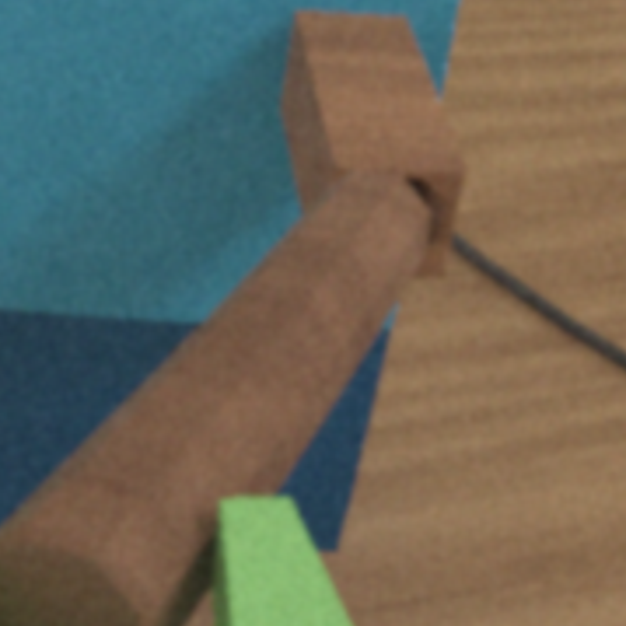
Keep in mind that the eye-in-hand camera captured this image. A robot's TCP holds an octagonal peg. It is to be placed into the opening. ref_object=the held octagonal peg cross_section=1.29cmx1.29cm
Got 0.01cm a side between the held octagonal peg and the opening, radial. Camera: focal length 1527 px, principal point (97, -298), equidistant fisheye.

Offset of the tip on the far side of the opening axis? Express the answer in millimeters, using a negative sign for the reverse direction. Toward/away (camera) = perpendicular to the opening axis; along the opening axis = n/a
-9.8
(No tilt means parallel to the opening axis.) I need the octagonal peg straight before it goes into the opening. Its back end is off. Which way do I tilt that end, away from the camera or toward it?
Away from the camera.
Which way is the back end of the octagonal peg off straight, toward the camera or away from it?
Toward the camera, by 21°.
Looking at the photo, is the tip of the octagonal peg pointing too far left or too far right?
It's pointing too far right.
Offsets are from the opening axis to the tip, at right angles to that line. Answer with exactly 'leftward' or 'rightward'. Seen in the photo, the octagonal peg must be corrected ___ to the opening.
rightward
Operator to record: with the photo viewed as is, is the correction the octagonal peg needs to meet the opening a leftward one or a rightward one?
Rightward
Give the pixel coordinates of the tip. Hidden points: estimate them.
(374, 223)
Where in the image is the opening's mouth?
(390, 224)
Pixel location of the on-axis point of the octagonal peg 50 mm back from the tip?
(242, 394)
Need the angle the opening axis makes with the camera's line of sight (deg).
35 deg
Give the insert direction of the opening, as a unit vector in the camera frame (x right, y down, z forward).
[0.01, -0.24, 0.97]
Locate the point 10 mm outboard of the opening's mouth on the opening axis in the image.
(404, 269)
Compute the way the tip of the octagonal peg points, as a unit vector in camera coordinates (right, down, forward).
[0.39, 0.02, 0.92]
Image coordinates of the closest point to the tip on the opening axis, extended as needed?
(407, 282)
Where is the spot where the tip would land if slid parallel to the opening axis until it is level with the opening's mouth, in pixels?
(358, 167)
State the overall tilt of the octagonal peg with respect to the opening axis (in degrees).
27 deg
